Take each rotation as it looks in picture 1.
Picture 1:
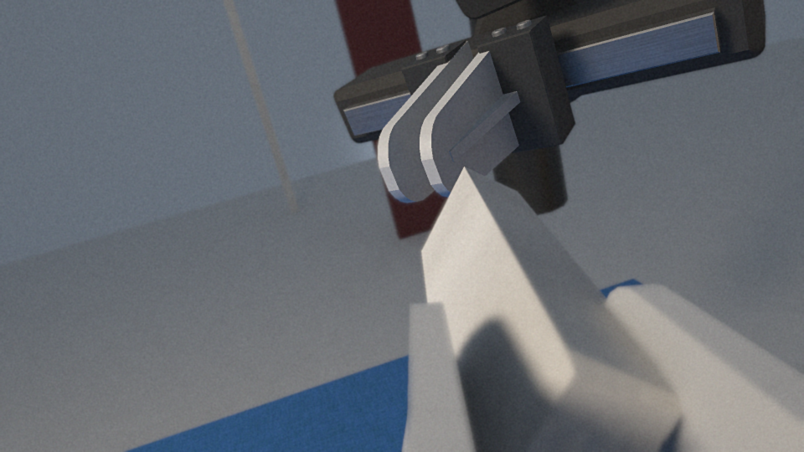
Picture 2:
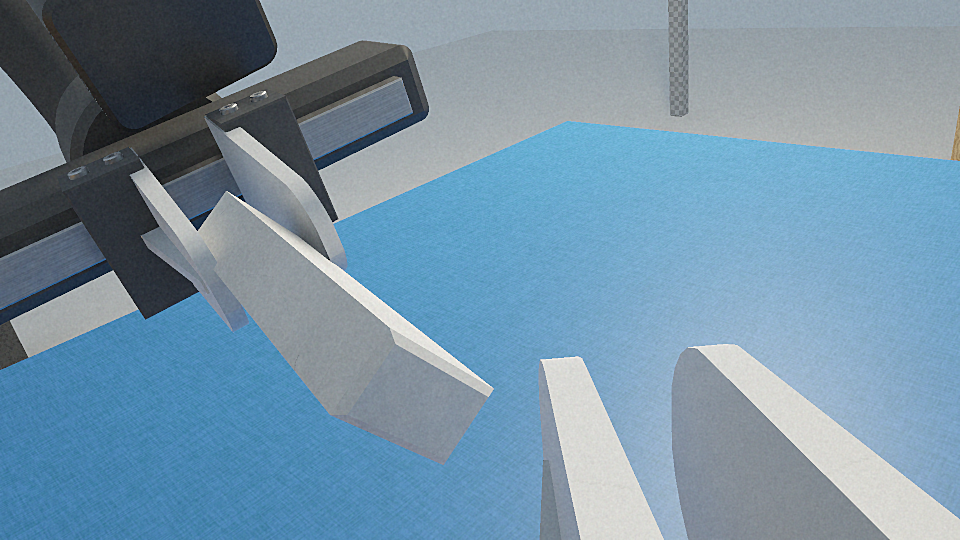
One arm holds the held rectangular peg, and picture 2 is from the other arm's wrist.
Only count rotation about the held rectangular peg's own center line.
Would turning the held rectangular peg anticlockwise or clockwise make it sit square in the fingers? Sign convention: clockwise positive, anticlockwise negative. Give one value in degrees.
-30
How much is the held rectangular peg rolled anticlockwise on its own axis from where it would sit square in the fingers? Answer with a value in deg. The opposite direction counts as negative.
-30
